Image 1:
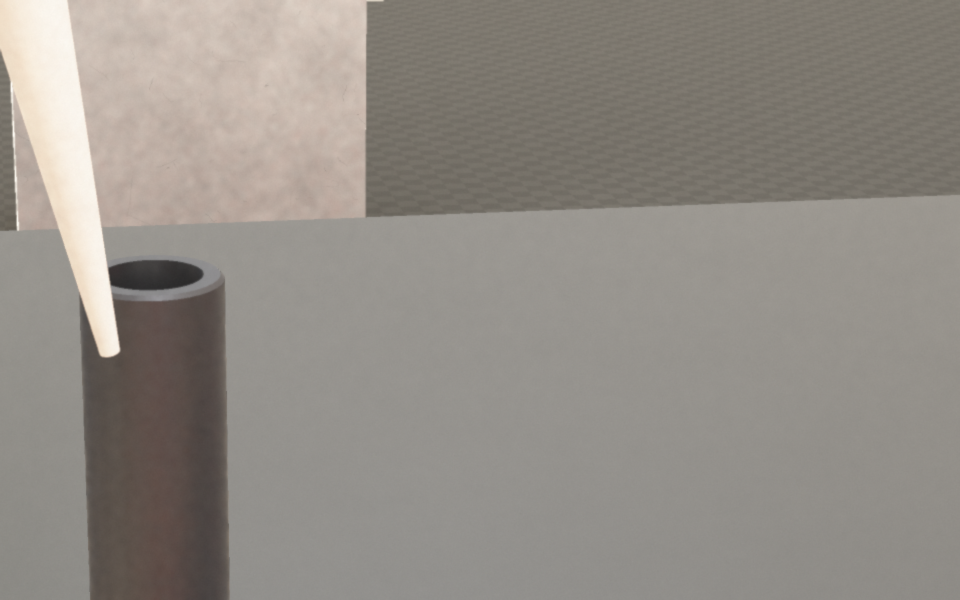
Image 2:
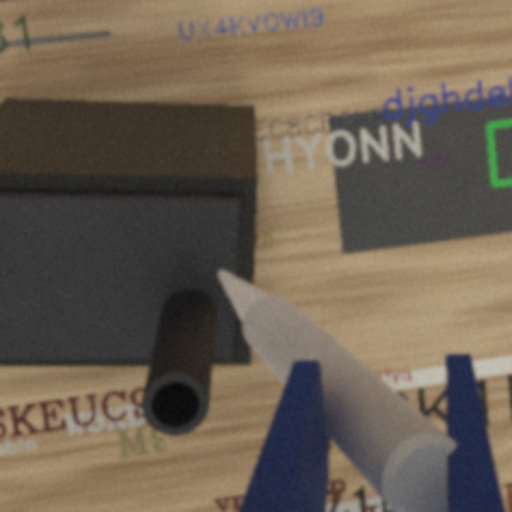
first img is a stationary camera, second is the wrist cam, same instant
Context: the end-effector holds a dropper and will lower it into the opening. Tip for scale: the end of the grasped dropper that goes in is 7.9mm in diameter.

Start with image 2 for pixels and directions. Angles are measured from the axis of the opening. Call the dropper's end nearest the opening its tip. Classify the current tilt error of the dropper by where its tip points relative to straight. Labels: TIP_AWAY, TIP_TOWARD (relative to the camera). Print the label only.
TIP_AWAY
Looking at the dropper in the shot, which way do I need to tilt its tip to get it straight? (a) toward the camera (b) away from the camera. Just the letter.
a
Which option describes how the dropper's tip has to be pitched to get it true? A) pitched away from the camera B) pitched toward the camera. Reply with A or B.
B
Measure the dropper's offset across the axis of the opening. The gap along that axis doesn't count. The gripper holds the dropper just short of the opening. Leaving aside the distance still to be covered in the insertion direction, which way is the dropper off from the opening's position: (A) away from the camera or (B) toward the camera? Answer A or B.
B
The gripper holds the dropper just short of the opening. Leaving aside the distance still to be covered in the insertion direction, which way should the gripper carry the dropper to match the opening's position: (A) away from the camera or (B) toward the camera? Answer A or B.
A
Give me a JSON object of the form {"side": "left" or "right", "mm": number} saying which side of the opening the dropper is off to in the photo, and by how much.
{"side": "right", "mm": 6.1}
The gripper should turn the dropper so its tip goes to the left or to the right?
So the tip goes to the right.
